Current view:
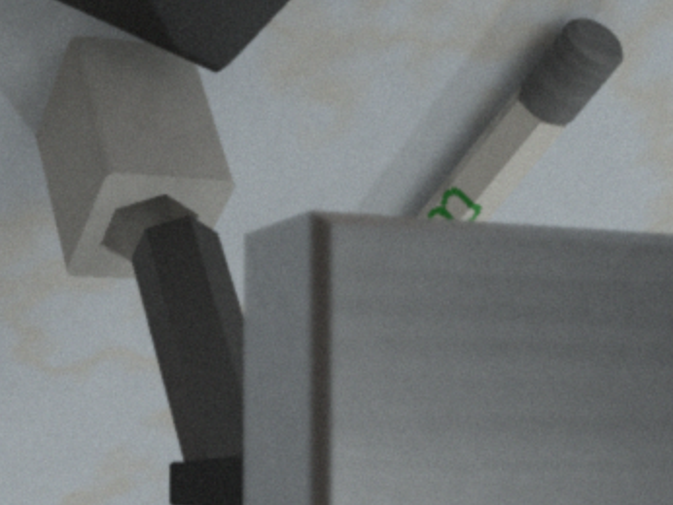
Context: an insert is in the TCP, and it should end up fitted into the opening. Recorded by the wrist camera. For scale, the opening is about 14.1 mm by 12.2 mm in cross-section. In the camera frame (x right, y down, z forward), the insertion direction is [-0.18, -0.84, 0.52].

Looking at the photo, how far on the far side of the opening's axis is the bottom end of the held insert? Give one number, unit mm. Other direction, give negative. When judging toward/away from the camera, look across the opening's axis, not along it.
-4.7

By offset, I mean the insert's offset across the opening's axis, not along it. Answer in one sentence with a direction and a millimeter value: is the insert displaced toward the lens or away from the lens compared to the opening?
It is displaced 4.7 mm toward the lens.
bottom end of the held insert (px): (174, 245)
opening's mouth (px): (149, 229)
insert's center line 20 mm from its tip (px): (207, 364)
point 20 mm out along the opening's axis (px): (179, 343)
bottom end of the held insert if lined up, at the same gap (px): (160, 272)
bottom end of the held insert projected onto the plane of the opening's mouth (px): (162, 203)
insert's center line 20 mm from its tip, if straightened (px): (207, 364)
